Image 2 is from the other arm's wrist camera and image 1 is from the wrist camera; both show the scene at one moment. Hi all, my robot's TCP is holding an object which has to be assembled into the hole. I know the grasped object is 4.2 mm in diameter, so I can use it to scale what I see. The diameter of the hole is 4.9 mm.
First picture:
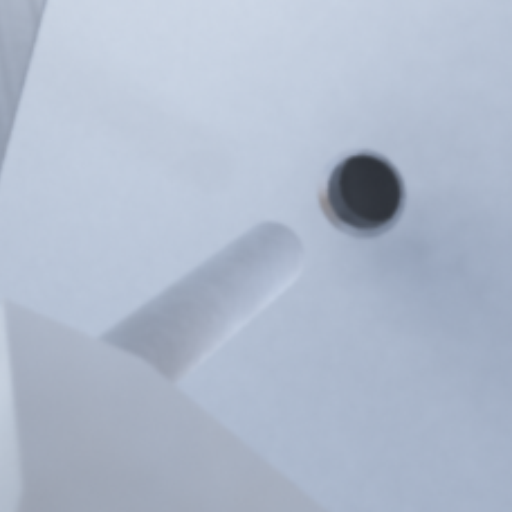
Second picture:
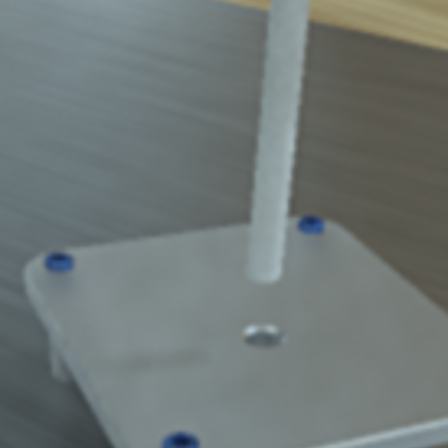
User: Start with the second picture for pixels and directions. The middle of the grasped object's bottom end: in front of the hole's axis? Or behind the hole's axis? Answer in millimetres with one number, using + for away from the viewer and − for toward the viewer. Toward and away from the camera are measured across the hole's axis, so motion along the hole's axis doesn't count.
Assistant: -3.3
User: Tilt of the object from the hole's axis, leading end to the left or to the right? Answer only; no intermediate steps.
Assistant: Left
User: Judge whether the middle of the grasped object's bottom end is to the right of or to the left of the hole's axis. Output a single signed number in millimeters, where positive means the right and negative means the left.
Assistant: -0.5
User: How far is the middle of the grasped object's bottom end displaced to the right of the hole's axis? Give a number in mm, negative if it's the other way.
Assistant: -0.5
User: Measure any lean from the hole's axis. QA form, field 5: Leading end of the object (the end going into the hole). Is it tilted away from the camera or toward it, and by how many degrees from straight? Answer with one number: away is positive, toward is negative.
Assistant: -4°
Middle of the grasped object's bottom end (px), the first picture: [272, 254]
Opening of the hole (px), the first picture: [361, 193]
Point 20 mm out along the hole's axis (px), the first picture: [259, 257]
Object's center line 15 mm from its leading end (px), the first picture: [202, 309]
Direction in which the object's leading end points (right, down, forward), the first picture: [0.36, -0.13, 0.93]
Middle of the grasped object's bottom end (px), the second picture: [263, 277]
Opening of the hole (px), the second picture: [263, 336]
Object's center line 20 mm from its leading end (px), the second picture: [279, 110]
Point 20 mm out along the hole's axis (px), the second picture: [271, 190]
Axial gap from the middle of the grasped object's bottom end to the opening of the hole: 10.2 mm
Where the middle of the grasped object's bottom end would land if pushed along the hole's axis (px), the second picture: [259, 348]
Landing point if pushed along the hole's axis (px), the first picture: [322, 222]
